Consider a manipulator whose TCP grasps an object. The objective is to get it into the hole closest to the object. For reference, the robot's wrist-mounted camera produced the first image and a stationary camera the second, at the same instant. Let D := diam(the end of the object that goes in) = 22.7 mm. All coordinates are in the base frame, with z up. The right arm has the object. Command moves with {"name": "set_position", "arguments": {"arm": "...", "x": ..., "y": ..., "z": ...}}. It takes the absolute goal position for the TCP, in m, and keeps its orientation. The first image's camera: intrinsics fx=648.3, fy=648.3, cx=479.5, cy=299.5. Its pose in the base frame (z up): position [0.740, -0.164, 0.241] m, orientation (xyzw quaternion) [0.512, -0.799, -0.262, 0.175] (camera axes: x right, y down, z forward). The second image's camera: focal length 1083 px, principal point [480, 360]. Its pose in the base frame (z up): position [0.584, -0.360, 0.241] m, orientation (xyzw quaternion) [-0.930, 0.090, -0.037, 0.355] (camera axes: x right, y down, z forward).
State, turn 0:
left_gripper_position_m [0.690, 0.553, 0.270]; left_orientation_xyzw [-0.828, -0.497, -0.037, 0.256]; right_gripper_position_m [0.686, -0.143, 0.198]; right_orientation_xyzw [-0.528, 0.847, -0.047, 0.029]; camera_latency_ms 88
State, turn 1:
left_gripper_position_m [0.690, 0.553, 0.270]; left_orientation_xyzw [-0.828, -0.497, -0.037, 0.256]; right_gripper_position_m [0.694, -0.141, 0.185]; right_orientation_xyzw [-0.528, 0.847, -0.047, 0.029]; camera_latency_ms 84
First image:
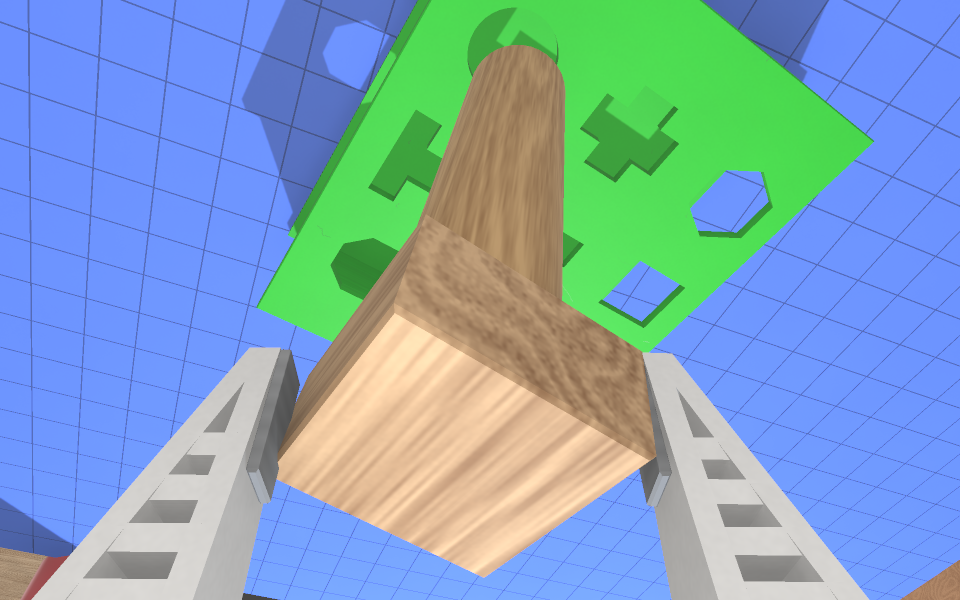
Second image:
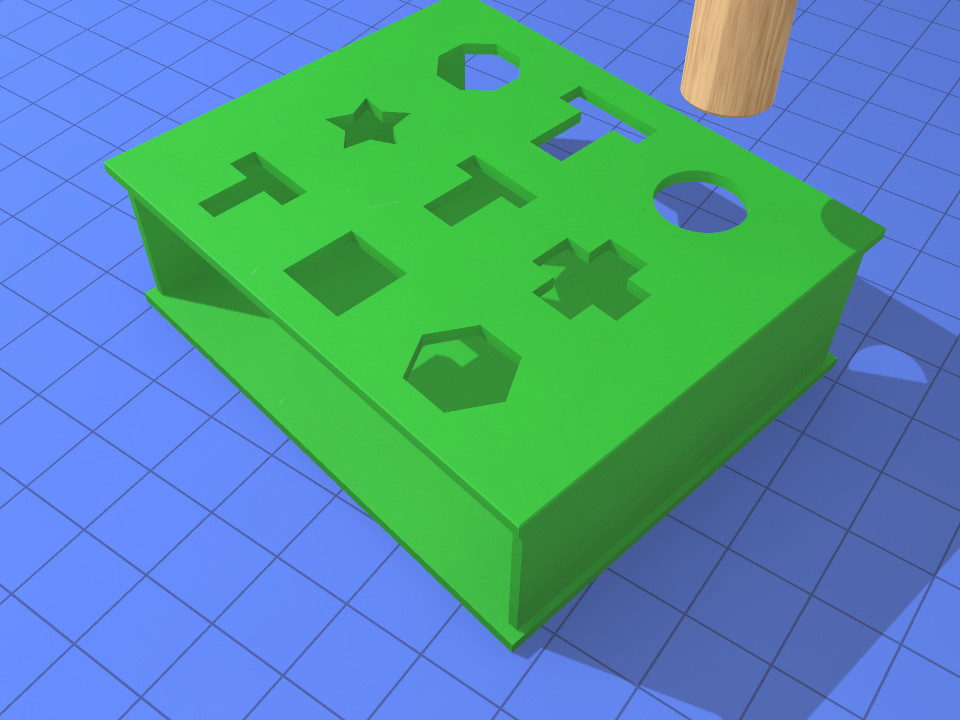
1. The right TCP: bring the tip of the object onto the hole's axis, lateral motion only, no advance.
{"name": "set_position", "arguments": {"arm": "right", "x": 0.693, "y": -0.141, "z": 0.185}}
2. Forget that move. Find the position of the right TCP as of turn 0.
[0.686, -0.143, 0.198]
